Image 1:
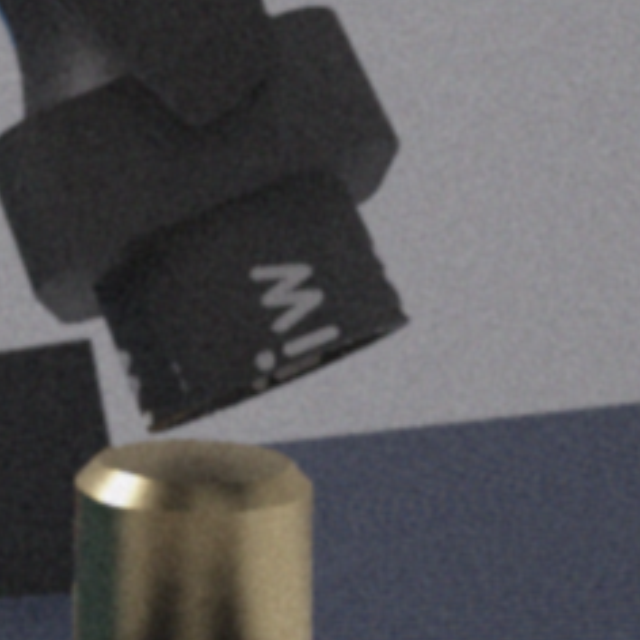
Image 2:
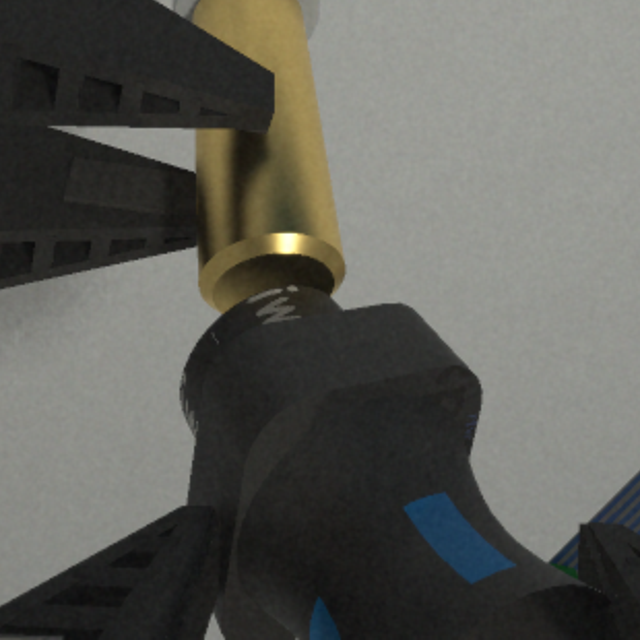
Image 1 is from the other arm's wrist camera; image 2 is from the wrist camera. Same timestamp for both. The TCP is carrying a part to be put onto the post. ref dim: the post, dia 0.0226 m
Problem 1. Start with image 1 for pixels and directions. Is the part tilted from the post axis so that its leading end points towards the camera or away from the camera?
towards
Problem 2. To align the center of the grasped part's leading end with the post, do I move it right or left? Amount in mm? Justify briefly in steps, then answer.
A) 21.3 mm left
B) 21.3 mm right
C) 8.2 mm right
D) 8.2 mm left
Leading end at (280, 379), post at (194, 459)
Gap along the axis ≈ 7.6 mm
Pushed straight on, it lands at (280, 460)
Its miss has a component of 86.0 px right
Scale that way ≈ 10.43 px/mm
Offset = 86.0 / 10.43 = 8.2 mm
Final answer: D
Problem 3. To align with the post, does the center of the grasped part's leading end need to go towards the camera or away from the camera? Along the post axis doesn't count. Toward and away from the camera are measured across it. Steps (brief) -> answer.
Image 1: leading end at (280, 379), post at (194, 459)
Image 2: leading end at (267, 365), post at (274, 290)
Let g be the gap along the axis, d the offset away from image 1's camera, and s the offset to the right in image 1
s ≈ 8.2 mm
In image 1 it looks 7.6 mm out along the axis: 0.98 g + 0.22 d - 0.01 s = 7.6
In image 2 it looks -2.0 mm across the axis (right is positive): 0.94 d - 0.34 s = -2.0
Solving: g = 7.7 mm, d = 0.8 mm
Final answer: towards
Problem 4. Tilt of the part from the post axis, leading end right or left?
right
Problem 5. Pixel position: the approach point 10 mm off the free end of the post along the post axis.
(195, 353)
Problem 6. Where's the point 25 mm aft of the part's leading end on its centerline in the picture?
(181, 148)
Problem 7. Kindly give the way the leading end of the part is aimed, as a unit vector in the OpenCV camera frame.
[0.37, 0.87, -0.33]
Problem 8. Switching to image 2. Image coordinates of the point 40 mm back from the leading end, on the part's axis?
(403, 578)
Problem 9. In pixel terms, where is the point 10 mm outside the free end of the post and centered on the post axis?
(279, 349)
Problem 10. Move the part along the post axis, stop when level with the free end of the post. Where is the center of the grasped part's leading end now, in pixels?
(264, 321)
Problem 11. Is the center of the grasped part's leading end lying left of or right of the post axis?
left
